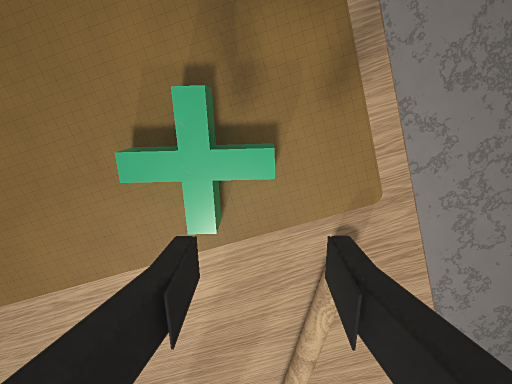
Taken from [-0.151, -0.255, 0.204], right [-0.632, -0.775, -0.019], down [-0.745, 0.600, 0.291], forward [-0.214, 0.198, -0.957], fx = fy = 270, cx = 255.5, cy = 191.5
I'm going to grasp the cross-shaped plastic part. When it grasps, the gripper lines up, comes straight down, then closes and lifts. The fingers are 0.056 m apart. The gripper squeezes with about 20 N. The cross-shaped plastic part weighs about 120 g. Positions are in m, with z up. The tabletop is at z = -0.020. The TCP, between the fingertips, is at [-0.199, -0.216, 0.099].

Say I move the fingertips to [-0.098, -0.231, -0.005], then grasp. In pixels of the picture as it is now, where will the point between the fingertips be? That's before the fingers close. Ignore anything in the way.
[188, 71]

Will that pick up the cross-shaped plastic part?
No

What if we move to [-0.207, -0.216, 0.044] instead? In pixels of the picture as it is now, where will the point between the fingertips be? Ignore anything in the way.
[268, 220]

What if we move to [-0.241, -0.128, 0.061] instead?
[198, 343]

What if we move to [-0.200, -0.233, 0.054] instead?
[285, 201]

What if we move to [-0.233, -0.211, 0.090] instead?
[296, 300]

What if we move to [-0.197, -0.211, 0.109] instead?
[248, 272]

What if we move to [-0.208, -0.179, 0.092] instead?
[214, 302]

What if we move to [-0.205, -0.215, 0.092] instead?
[268, 258]

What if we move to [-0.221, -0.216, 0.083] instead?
[288, 269]
